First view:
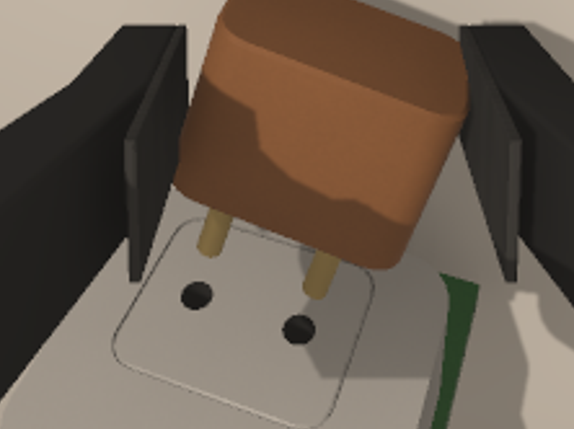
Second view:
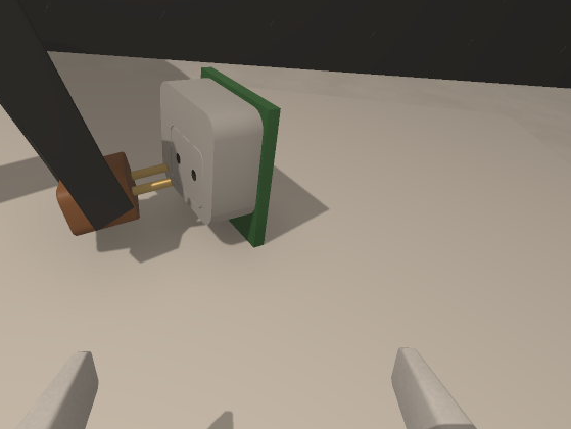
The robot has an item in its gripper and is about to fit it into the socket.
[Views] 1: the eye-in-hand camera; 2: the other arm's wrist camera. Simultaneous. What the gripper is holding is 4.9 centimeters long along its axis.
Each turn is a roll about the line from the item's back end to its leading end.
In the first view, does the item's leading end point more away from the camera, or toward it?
away
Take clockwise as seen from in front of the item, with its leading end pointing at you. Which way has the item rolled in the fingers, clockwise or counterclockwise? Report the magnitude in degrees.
counterclockwise, 11°
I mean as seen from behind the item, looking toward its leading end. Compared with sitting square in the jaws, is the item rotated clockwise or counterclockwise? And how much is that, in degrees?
clockwise, 11°
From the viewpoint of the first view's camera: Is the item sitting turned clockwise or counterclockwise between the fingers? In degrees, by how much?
clockwise, 11°
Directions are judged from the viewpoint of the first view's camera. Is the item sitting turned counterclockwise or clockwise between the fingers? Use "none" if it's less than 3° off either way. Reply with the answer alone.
clockwise
